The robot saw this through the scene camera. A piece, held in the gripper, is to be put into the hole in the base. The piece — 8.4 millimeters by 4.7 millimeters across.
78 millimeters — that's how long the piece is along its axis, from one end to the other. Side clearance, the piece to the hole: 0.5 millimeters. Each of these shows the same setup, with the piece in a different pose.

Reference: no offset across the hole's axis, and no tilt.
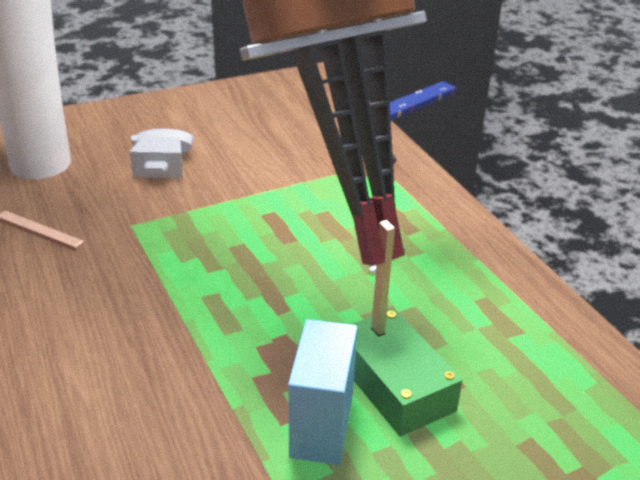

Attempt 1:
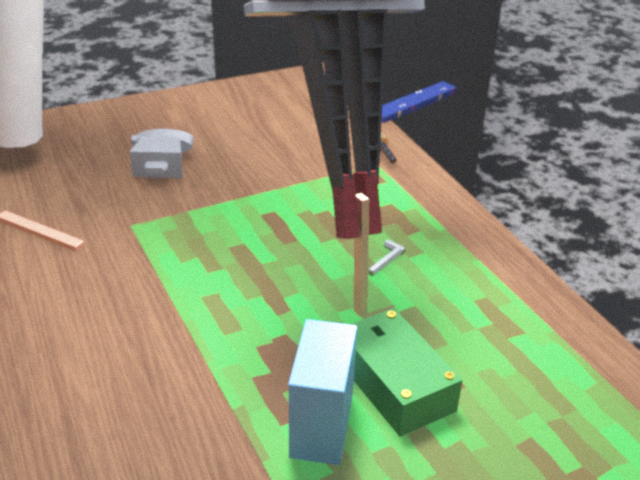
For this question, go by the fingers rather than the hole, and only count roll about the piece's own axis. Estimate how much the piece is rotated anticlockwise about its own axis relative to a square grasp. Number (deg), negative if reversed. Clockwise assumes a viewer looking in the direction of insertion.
-1
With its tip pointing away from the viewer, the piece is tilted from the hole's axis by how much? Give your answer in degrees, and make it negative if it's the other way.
-8
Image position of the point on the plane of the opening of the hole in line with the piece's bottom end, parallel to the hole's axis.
(359, 327)
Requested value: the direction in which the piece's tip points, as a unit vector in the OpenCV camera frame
[0.01, 0.88, 0.47]

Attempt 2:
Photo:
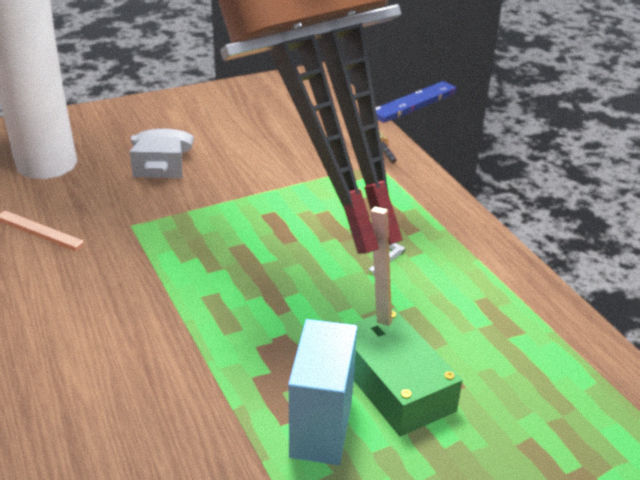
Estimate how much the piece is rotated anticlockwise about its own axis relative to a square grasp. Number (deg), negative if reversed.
+29
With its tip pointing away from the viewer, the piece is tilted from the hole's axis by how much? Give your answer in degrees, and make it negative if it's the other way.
-5
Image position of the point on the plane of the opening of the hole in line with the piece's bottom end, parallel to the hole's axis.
(384, 328)
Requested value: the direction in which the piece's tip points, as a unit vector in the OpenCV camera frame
[0.08, 0.86, 0.50]

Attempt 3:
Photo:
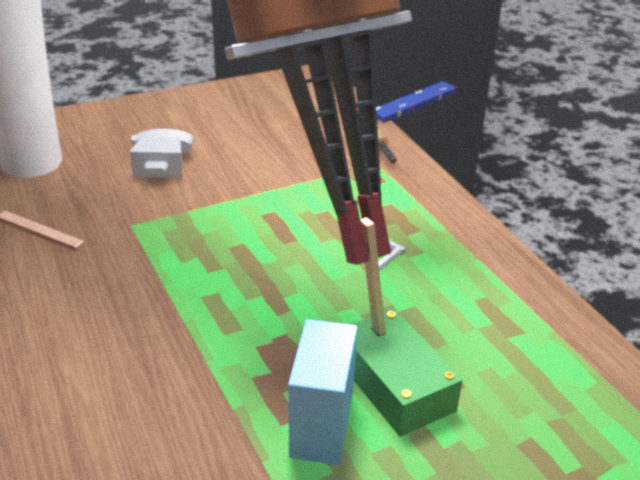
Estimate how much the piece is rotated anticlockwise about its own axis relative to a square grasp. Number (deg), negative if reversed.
-1
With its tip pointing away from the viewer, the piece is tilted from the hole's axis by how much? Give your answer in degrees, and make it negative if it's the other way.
-3
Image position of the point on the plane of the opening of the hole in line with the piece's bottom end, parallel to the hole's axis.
(379, 332)
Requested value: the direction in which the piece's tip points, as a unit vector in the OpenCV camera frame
[0.13, 0.84, 0.52]
